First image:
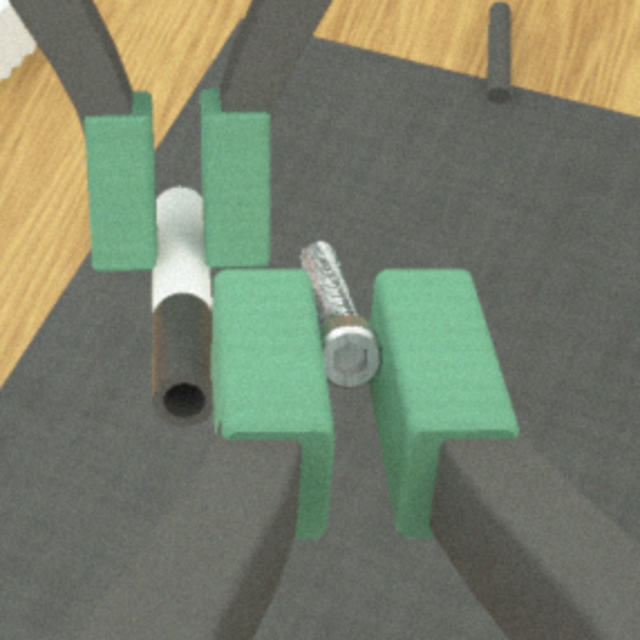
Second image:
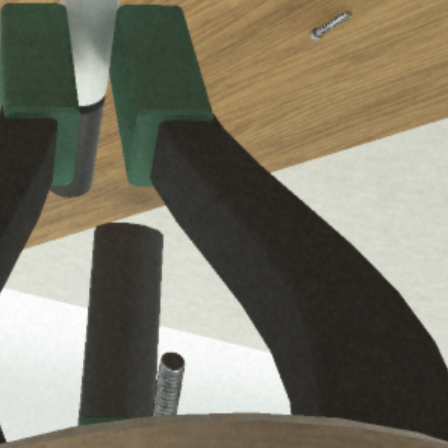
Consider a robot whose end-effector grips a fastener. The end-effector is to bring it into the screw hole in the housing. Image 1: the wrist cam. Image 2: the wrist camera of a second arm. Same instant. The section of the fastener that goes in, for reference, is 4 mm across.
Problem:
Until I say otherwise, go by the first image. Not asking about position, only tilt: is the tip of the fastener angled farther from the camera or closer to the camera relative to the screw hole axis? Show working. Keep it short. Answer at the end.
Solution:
If it were straight, the fastener would be seen about 30° from end-on
It's seen about 18° from end-on
Its back end leans 30 - 18 = 12° closer to the camera, so its tip points farther from the camera
So: Farther
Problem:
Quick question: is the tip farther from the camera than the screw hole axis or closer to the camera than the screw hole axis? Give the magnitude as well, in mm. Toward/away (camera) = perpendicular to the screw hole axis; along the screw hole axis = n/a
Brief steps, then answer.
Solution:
The first image: tip at [317, 257], screw hole at [184, 400]
The second image: tip at [173, 360], screw hole at [68, 178]
Let g be the gap along the axis, d the offset away from the first image's camera, and s the offset to the right in the first image
s ≈ 17.6 mm
In the first image it looks -15.7 mm out along the axis: 0.57 g + 0.82 d - 0.07 s = -15.7
In the second image it looks 25.8 mm out along the axis: 0.64 g - 0.77 d - 0.06 s = 25.8
Solving: g = 11.3 mm, d = -25.5 mm
So: Closer, 25.5 mm
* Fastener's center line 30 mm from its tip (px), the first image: [348, 353]
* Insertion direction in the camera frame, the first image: [-0.03, -0.50, 0.87]
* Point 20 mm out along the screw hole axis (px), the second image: [59, 248]
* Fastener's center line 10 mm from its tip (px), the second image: [165, 403]
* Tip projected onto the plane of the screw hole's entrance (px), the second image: [184, 321]
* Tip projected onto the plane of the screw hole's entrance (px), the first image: [309, 210]
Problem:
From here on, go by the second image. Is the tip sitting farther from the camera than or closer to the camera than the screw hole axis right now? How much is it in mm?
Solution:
Closer, 22.0 mm
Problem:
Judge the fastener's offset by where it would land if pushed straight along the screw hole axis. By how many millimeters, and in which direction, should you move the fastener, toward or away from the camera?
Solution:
22.0 mm away from the camera
